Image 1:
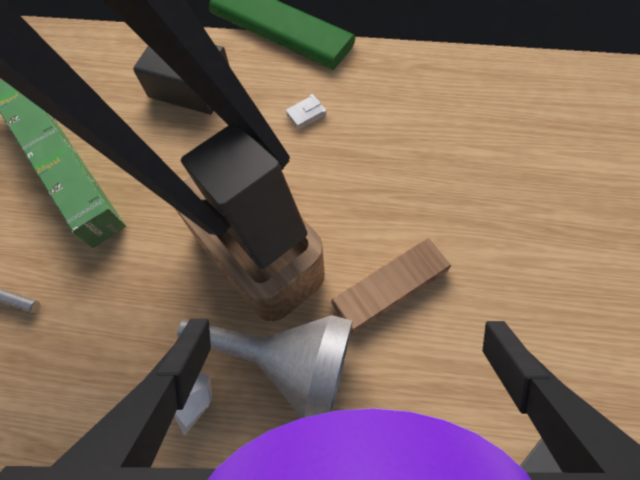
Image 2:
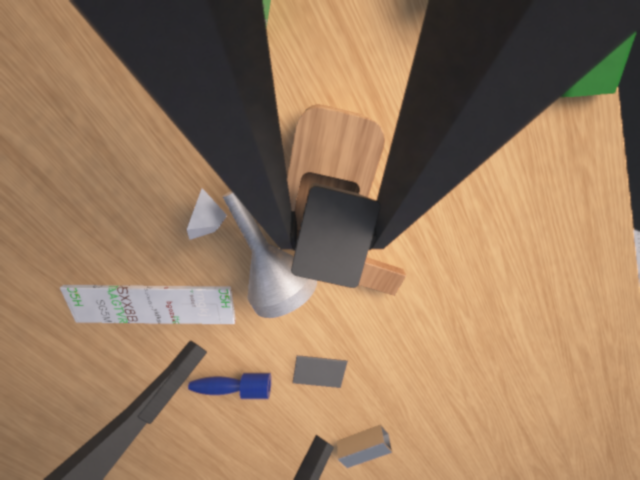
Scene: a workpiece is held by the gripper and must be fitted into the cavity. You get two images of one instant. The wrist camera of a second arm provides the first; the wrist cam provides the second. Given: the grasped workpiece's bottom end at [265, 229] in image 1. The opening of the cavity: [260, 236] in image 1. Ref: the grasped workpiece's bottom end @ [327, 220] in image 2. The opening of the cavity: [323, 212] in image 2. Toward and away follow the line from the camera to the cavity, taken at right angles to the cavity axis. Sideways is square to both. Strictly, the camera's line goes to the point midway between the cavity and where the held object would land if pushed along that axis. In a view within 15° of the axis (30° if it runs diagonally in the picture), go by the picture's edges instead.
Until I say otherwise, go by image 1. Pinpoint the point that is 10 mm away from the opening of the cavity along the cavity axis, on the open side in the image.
[257, 227]
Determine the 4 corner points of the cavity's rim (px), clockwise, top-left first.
[209, 227], [261, 189], [312, 244], [259, 287]
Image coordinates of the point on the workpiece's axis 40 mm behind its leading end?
[234, 173]
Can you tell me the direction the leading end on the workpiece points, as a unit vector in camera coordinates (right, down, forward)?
[0.21, 0.55, 0.81]
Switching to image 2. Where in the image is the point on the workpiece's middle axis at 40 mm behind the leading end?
[333, 235]
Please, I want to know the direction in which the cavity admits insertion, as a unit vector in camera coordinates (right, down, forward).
[0.00, -0.45, 0.89]
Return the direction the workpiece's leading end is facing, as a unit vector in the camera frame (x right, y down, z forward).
[-0.03, -0.21, 0.98]
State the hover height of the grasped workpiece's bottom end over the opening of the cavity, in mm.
6.4 mm
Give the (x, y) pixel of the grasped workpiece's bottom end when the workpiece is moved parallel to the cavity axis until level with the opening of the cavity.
[327, 216]
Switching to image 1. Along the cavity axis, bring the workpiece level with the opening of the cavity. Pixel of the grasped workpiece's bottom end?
[267, 235]
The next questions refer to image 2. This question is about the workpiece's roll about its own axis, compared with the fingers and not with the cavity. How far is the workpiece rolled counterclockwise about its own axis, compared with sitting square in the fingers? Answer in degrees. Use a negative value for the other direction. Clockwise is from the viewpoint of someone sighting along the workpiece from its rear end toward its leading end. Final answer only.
-14
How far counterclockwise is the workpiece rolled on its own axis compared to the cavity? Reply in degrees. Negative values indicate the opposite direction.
-1
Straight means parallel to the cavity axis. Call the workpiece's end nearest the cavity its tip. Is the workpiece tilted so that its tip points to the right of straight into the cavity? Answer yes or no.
no
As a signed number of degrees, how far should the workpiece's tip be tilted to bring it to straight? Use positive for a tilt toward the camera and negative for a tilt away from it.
+14°
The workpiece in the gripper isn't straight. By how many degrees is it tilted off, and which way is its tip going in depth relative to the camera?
14°, tip away from the camera
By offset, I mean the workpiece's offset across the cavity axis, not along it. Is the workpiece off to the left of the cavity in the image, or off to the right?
It's off to the right.
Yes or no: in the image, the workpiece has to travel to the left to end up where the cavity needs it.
Yes
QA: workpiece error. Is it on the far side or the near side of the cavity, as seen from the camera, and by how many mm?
Far side, 2.6 mm
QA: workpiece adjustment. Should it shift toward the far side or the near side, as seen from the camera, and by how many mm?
Near side, 2.6 mm
